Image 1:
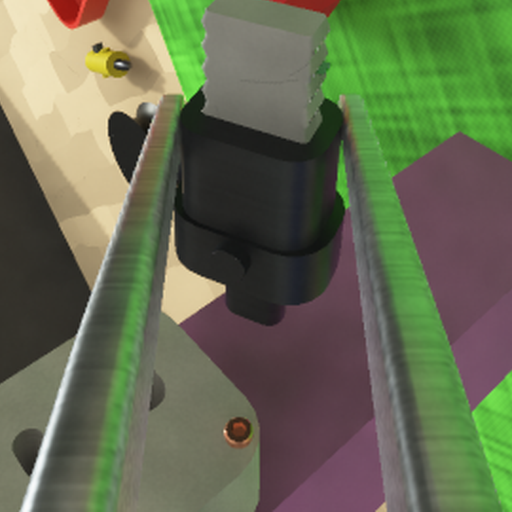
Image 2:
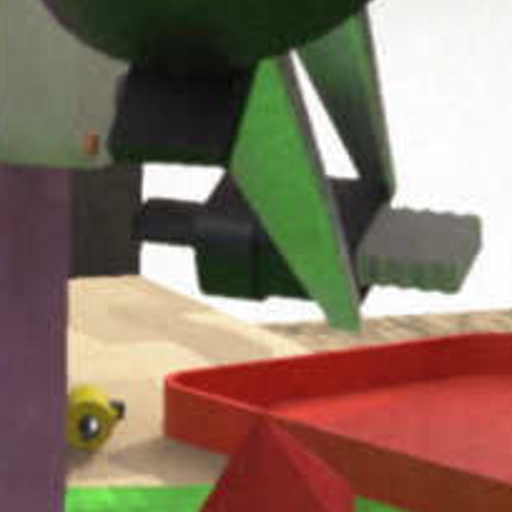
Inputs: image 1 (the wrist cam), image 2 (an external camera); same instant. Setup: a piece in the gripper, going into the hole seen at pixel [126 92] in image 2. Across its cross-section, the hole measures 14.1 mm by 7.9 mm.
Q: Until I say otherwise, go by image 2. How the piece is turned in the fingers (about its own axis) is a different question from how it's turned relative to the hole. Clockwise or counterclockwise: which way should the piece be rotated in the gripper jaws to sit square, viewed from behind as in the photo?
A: Counterclockwise

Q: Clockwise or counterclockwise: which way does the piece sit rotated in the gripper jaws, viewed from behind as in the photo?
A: Clockwise

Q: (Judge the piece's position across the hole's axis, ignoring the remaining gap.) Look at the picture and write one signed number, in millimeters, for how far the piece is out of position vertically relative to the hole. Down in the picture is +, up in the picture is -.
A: +25.2 mm

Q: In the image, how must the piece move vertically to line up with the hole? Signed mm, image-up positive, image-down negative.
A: +25.2 mm

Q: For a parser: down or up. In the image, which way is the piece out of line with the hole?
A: down

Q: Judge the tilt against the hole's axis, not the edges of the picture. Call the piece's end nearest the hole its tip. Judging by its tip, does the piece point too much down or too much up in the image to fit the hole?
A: up

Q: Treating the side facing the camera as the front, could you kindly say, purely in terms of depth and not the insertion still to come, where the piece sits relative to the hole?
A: In front of it

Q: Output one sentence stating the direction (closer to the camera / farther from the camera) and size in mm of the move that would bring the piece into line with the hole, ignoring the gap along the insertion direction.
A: Move it 2.4 mm farther from the camera.

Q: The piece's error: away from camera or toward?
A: Toward the camera.

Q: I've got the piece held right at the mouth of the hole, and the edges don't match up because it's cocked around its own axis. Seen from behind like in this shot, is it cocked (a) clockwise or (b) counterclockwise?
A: b
